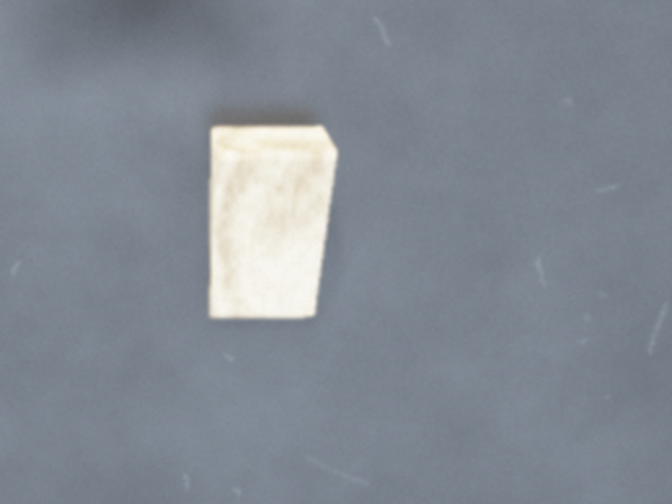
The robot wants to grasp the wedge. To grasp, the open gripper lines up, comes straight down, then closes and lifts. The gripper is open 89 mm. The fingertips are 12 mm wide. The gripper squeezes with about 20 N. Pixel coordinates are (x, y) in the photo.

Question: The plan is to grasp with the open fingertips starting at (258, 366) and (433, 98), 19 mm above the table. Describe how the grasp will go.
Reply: The fingers miss it, and close on air.
